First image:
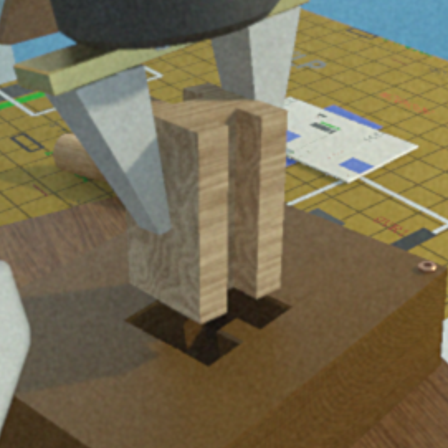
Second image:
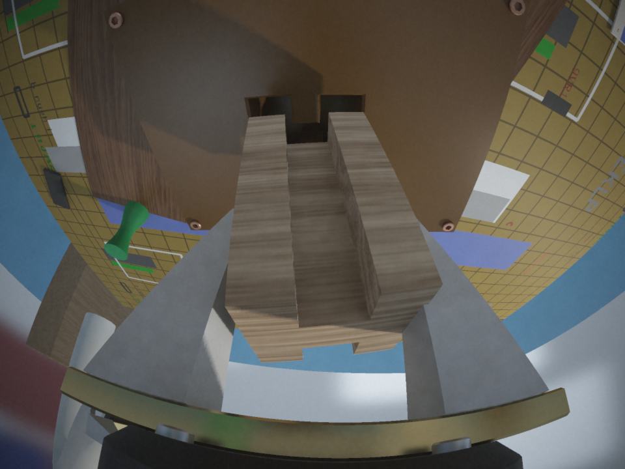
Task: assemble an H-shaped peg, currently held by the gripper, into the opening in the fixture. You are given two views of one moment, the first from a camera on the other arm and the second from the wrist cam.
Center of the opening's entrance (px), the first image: (208, 313)
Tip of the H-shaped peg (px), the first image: (205, 285)
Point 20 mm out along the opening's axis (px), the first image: (201, 264)
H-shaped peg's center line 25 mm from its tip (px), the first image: (204, 216)
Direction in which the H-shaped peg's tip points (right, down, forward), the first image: [-0.07, 0.84, 0.54]
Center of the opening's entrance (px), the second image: (307, 144)
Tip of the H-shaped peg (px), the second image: (307, 159)
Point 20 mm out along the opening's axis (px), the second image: (303, 177)
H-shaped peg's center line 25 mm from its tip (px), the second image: (314, 211)
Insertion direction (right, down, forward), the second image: [0.04, -0.77, 0.63]
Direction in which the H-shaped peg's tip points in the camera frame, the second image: [-0.10, -0.77, 0.63]
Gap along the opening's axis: 11 mm
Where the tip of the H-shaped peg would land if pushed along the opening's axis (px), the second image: (309, 142)
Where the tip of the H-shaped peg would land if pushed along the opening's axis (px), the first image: (209, 311)

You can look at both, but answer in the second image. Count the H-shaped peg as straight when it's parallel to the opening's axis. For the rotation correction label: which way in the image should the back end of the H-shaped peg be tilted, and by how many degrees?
Left, 8.3°

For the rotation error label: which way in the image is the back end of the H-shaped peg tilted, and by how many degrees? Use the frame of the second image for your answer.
Right, 8.3°

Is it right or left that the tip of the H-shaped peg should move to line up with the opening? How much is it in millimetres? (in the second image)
1 mm left

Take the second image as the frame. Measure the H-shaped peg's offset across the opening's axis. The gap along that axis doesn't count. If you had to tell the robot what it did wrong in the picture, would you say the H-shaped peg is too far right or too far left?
I'd say it's too far right.

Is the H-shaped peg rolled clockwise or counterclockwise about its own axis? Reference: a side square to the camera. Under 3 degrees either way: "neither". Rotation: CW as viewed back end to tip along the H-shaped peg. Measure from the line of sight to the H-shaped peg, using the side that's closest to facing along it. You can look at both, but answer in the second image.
Clockwise

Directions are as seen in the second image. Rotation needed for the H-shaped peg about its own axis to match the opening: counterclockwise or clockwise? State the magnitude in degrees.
2.6 degrees counterclockwise

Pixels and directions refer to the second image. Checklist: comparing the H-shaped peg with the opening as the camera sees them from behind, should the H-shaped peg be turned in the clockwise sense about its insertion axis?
No

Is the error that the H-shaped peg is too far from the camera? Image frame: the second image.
No

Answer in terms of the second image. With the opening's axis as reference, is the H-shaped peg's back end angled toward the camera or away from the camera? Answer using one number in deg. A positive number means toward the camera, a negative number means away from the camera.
1.0

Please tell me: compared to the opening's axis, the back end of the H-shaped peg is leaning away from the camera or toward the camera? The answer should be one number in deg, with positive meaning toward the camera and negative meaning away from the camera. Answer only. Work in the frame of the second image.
1.0
